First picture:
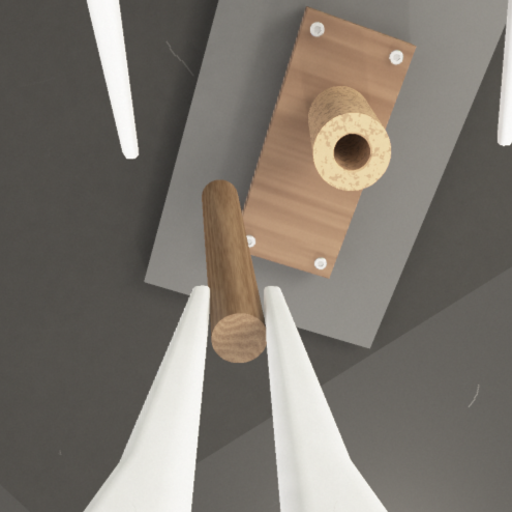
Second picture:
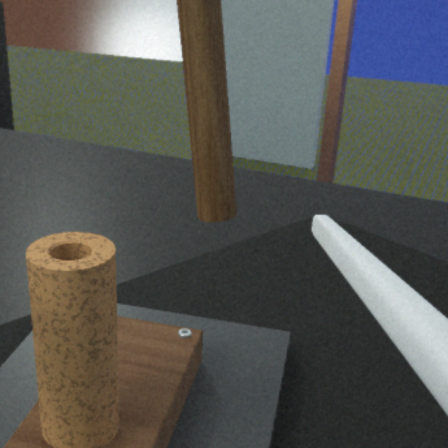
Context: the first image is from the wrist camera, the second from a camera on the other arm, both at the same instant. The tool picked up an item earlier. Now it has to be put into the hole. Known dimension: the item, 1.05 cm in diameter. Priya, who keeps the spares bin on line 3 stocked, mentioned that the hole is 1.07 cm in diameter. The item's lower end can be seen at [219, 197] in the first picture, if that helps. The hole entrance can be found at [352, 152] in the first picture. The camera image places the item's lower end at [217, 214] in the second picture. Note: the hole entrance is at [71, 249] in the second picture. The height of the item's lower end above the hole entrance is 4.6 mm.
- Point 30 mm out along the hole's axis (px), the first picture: [361, 178]
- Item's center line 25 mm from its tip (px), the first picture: [224, 226]
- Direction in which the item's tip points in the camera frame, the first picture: [-0.13, -0.44, 0.89]
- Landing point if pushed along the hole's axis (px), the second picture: [216, 230]
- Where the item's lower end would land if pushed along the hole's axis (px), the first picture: [221, 193]

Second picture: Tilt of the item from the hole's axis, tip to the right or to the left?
Right

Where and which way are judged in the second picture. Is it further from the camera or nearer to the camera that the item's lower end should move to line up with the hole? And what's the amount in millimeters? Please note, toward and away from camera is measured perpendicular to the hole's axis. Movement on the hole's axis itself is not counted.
12.2 mm nearer

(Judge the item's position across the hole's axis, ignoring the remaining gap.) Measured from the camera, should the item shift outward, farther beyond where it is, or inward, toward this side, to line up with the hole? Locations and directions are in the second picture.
Inward

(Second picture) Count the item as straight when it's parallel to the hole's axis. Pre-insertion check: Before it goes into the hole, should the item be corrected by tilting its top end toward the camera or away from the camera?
Its top end should be tilted 2° toward the camera.
